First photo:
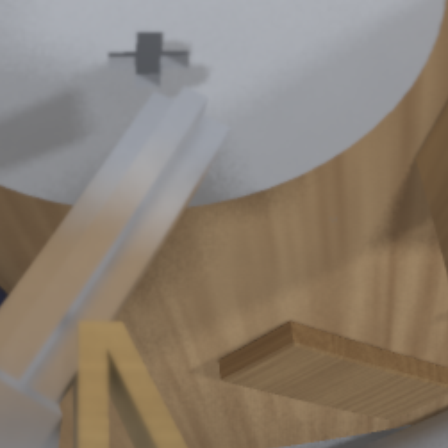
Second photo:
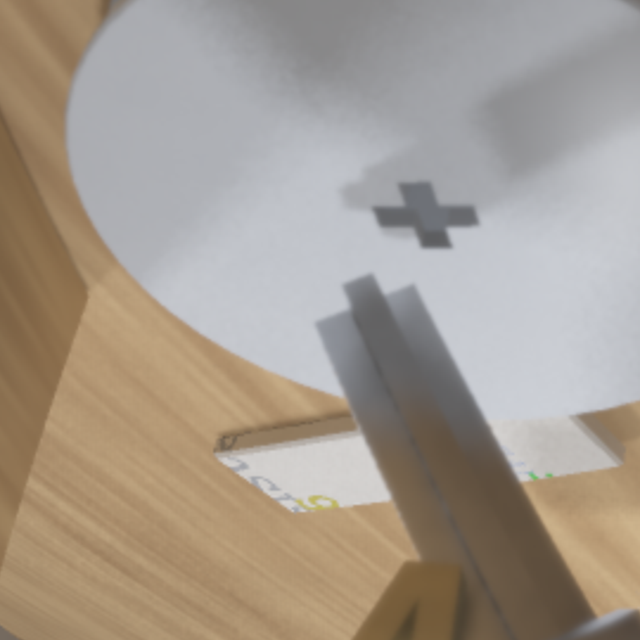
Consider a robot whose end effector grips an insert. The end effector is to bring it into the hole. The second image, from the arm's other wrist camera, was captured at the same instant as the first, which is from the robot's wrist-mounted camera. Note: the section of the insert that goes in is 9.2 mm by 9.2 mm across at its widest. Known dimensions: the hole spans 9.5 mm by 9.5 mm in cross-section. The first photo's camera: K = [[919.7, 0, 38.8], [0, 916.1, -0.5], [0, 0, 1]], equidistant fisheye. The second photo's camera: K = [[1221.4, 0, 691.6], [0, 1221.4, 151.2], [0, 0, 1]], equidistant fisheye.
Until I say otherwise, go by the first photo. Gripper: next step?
Tilt the insert's back end 31° to the right, pivoting on its tip. Roll it 5° anticlockwise, as seen from its back end. Move the insert 4.1 mm to the left and 0.7 mm further from the camera. Then guide it straight in.
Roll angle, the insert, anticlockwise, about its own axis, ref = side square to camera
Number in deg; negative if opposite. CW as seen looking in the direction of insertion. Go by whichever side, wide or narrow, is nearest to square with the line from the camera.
11
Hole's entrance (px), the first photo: [148, 60]
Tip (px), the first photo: [190, 116]
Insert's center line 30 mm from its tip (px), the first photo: [42, 336]
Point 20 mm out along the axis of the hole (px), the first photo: [159, 202]
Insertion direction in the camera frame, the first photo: [0.03, -0.68, 0.73]
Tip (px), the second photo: [367, 313]
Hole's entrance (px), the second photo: [425, 216]
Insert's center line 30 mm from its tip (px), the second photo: [511, 600]
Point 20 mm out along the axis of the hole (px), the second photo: [388, 413]
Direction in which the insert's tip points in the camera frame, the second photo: [-0.49, -0.61, 0.62]
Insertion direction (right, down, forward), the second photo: [0.02, -0.75, 0.67]
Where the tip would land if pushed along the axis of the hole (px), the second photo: [386, 224]
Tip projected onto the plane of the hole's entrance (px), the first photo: [183, 53]
